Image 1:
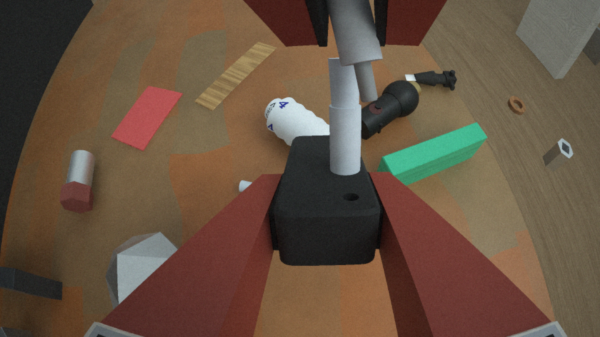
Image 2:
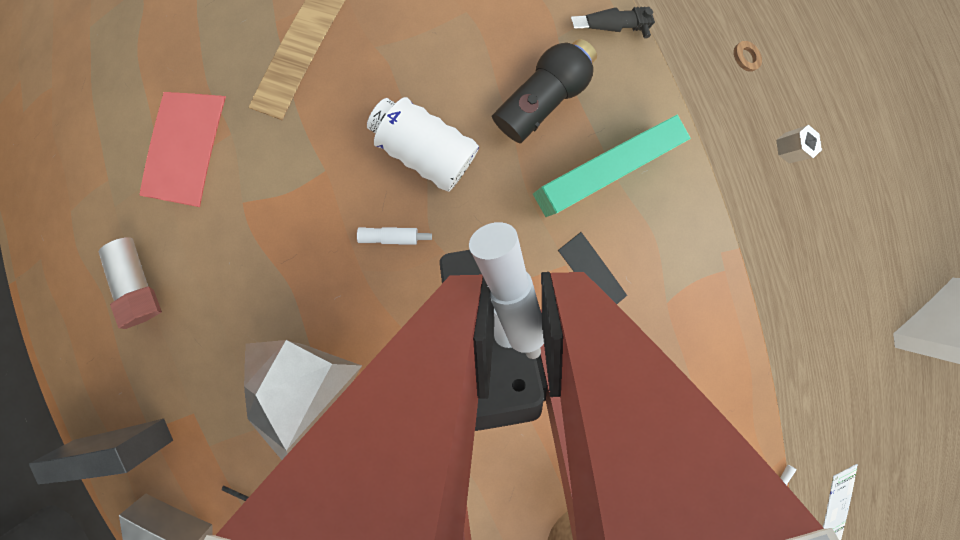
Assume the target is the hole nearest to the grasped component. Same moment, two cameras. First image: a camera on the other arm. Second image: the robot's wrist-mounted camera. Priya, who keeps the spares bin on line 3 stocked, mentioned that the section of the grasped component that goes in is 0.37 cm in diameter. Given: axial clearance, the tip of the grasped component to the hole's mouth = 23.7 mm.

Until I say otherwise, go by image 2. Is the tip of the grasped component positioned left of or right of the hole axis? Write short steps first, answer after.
Tip at (533, 352), hole at (518, 385)
Gap along the axis ≈ 23.7 mm
Pushed straight in, it lands at (531, 386)
Its miss has a component of 12.9 px right
Scale that way ≈ 3.44 px/mm
Offset = 12.9 / 3.44 = 3.8 mm
Answer: Right
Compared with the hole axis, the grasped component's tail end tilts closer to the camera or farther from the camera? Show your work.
Tip at (533, 352)
30 mm back along its center line: (506, 277)
If it were straight, that would be at (536, 286)
The difference has a component of 10.6 px farther from the camera
At about 4.41 px/mm, that's 10.6 / 4.41 = 2.4 mm
Its tail end leans asin(2.4 / 30) = 5° that way, so its tip points closer to the camera
Answer: Farther
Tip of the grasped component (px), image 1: (369, 100)
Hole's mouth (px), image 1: (350, 196)
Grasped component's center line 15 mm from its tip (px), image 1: (355, 32)
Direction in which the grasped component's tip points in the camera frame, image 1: [0.22, 0.94, 0.27]
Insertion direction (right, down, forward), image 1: [0.05, 0.92, 0.40]
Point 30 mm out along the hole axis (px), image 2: (518, 340)
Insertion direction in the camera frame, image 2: [0.08, 0.57, 0.82]
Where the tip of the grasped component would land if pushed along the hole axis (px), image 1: (366, 198)
